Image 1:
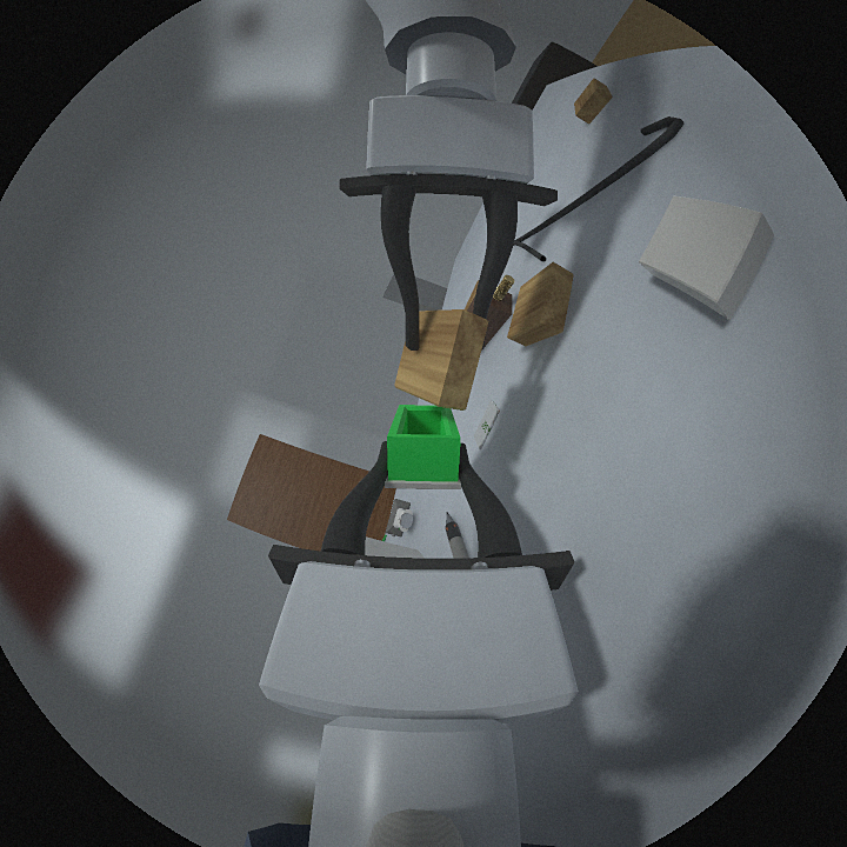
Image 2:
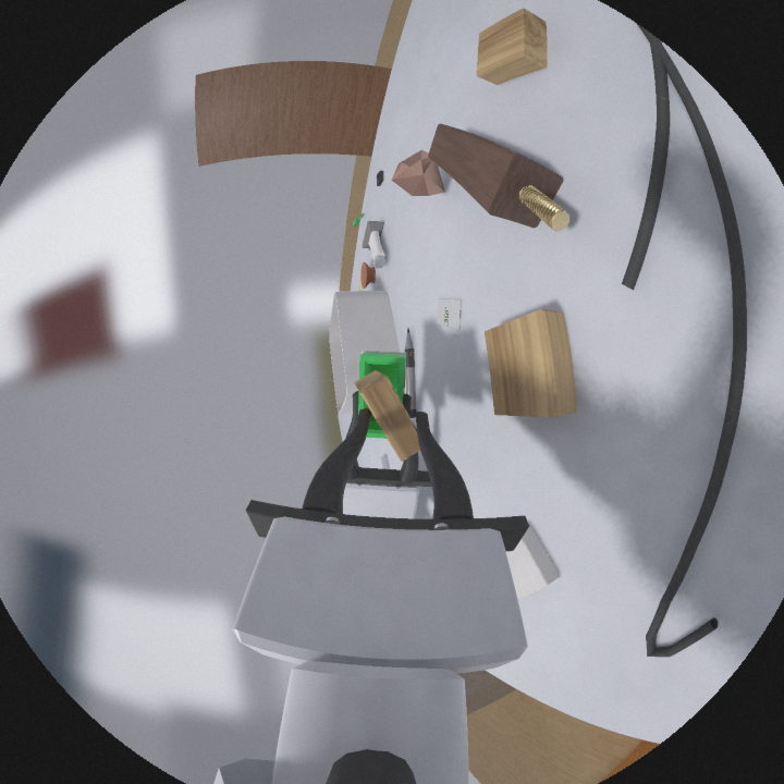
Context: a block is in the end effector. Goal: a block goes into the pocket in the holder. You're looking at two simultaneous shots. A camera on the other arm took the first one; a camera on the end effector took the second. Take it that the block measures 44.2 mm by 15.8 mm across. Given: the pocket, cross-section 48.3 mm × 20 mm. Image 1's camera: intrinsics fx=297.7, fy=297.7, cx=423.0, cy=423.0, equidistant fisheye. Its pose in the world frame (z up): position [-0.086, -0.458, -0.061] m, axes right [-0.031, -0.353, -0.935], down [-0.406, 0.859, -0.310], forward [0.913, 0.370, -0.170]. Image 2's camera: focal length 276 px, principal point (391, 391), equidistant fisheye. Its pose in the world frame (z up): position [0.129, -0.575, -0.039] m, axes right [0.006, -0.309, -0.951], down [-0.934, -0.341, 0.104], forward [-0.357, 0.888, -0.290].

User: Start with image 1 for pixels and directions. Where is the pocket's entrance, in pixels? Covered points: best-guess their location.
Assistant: (424, 418)
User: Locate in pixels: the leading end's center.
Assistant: (426, 398)
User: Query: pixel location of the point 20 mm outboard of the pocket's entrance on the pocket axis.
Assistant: (425, 379)
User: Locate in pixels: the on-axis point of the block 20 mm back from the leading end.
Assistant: (436, 359)
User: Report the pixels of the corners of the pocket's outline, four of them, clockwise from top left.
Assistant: (407, 406), (441, 407), (446, 433), (401, 432)
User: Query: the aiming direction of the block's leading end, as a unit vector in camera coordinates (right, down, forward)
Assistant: [-0.24, 0.95, 0.19]
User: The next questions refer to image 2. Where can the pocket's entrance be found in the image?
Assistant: (380, 399)
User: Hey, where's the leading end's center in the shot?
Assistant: (380, 404)
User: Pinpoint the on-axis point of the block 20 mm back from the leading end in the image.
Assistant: (386, 411)
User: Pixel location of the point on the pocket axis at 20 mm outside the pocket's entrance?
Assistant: (378, 407)
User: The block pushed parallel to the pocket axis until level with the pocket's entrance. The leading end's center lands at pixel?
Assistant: (381, 400)
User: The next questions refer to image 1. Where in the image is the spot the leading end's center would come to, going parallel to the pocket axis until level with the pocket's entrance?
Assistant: (426, 418)
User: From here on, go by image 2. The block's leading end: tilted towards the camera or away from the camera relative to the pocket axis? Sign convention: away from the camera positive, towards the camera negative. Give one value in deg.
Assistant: 8
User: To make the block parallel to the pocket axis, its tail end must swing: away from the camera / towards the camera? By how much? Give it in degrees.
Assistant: 8 deg away
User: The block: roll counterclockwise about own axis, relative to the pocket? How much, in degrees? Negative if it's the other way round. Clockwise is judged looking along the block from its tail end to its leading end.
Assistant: 31
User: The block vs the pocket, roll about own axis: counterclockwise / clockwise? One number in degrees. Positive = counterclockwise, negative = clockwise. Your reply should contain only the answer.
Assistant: 31
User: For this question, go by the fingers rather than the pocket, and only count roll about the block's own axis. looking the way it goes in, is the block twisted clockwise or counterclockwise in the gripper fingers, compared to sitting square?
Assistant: counterclockwise
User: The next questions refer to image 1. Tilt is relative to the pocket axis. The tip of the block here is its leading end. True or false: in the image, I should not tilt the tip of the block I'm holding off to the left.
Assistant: True
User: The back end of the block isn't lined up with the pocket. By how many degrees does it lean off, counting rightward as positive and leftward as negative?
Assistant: +13°
